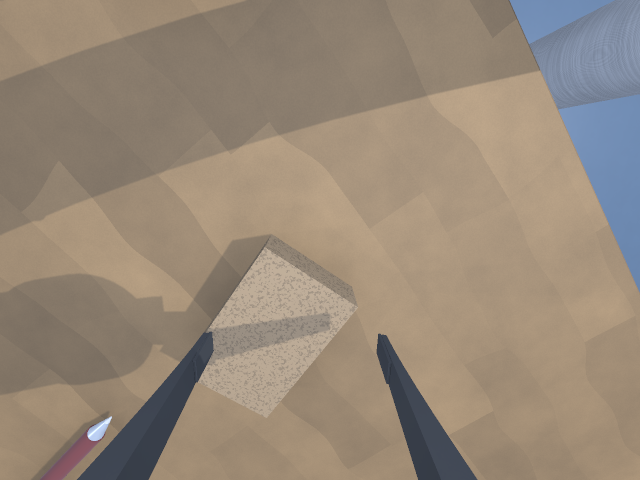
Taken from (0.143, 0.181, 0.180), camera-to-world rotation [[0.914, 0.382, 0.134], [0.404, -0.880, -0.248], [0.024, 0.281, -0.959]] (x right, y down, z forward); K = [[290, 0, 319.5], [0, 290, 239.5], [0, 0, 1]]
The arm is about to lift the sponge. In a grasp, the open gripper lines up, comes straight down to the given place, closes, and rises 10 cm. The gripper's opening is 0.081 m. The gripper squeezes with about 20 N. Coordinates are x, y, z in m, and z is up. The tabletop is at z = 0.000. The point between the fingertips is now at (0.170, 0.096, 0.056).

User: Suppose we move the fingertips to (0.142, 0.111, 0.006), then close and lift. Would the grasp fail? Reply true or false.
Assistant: true
